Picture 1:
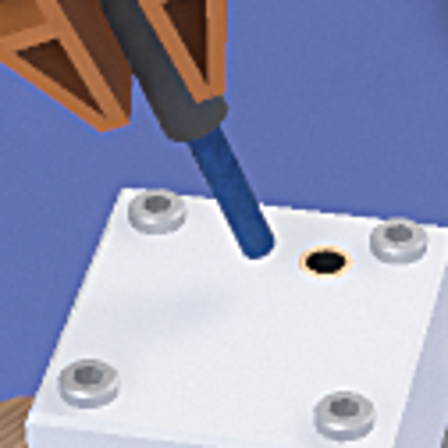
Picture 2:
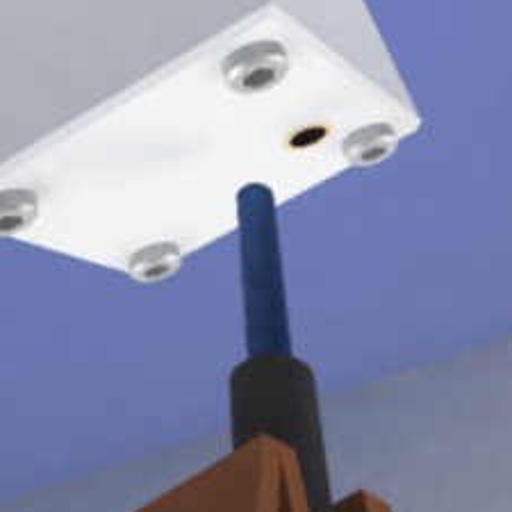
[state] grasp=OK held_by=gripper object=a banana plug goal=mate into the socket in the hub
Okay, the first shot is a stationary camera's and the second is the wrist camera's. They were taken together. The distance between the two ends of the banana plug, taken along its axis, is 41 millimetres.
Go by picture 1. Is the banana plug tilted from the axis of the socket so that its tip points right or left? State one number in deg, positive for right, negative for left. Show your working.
Tip at (261, 251)
30 mm back along its center line: (150, 26)
If it were straight, that would be at (252, 14)
The difference has a component of 103.5 px left
At about 9.83 px/mm, that's 103.5 / 9.83 = 10.5 mm
Its rear end leans asin(10.5 / 30) = 20° that way, so its tip points right
So: +20

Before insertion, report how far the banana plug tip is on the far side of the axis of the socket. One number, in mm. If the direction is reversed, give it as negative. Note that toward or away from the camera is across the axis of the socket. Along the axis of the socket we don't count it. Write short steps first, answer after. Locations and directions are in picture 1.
Picture 1: tip at (261, 251), socket at (325, 262)
Picture 2: tip at (254, 191), socket at (308, 136)
Let g be the gap along the axis, d the offset away from picture 1's camera, and s the offset to the right in picture 1
s ≈ -7.0 mm
In picture 1 it looks 1.3 mm out along the axis: 0.8 g + 0.61 d + 0.01 s = 1.3
In picture 2 it looks 3.0 mm out along the axis: 0.92 g - 0.2 d + 0.33 s = 3.0
Solving: g = 4.9 mm, d = -4.1 mm
So: -4.1

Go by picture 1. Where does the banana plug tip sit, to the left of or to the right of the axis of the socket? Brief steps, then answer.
Tip at (261, 251), socket at (325, 262)
Gap along the axis ≈ 4.8 mm
Pushed straight in, it lands at (262, 286)
Its miss has a component of 63.9 px left
Scale that way ≈ 9.12 px/mm
Offset = 63.9 / 9.12 = 7.0 mm
So: left
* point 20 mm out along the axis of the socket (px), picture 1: (322, 110)
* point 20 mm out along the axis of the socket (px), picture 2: (385, 343)
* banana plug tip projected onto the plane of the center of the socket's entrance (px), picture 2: (240, 146)

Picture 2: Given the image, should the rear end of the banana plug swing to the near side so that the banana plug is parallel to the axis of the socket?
no

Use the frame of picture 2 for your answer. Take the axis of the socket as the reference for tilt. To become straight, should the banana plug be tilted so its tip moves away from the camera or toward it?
It should be tilted so its tip moves toward the camera.

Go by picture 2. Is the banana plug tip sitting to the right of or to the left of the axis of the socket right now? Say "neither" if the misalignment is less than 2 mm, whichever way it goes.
left

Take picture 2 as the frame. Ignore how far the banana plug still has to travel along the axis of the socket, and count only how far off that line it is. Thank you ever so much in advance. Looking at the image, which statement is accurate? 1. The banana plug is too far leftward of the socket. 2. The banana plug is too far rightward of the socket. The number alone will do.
1
